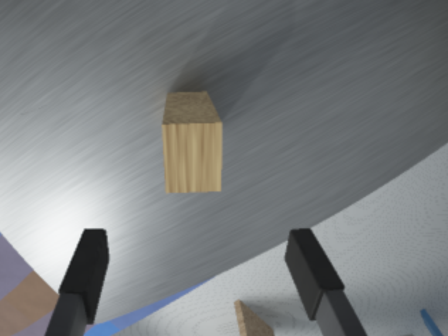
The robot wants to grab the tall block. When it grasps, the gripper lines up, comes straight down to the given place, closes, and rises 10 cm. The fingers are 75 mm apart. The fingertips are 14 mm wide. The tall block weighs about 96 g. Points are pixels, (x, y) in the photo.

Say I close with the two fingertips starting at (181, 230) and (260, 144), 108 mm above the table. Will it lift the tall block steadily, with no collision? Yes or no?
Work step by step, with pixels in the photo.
Way in: clear.
Between the pads: nothing. They close 4 mm short of it.
Answer: No
